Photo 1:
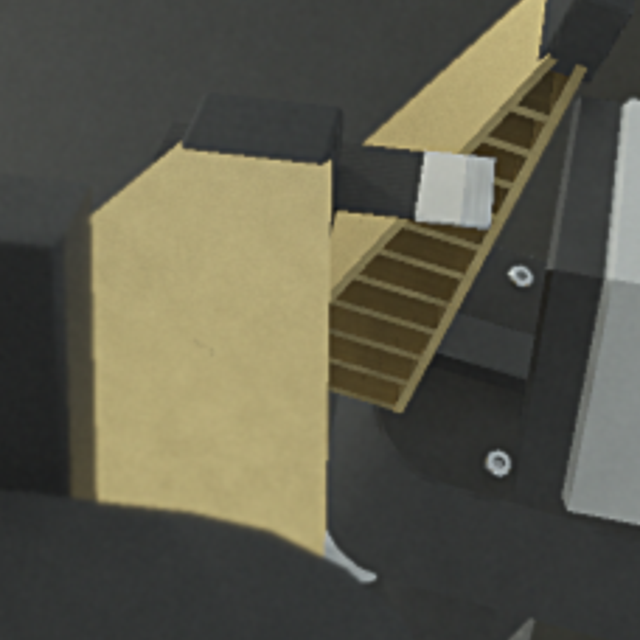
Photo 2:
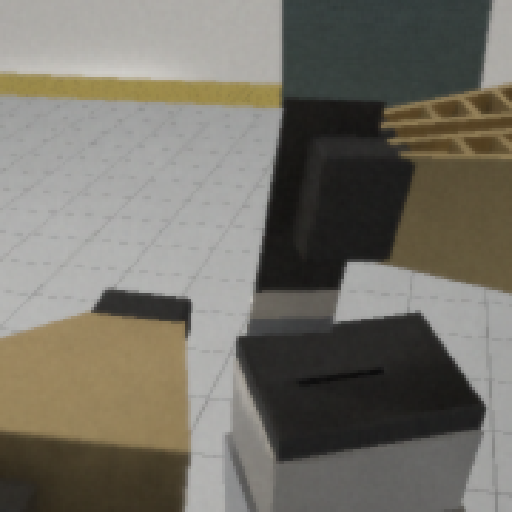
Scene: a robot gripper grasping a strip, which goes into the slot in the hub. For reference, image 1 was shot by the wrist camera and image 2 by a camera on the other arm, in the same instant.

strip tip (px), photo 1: (492, 192)
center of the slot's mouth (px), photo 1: (545, 275)
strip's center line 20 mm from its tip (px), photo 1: (348, 176)
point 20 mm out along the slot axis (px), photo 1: (396, 247)
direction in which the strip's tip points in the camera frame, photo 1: [0.99, 0.12, 0.00]
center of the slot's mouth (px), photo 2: (342, 376)
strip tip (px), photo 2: (289, 333)
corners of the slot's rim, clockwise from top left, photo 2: (297, 379), (383, 367), (386, 372), (300, 385)
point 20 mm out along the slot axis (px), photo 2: (353, 293)
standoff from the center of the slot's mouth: 9.0 mm
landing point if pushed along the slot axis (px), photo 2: (286, 368)
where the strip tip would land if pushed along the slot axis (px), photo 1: (557, 204)

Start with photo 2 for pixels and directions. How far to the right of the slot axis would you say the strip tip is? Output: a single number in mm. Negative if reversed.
-11.4

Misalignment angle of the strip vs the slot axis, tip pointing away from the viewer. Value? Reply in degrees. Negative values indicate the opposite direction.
-1.3

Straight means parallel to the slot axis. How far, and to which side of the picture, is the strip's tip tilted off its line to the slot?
5.5° to the left

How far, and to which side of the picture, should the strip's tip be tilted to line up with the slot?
5.5° to the right

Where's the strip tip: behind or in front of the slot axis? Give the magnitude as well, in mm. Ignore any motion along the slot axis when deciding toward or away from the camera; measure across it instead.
0.4 mm behind
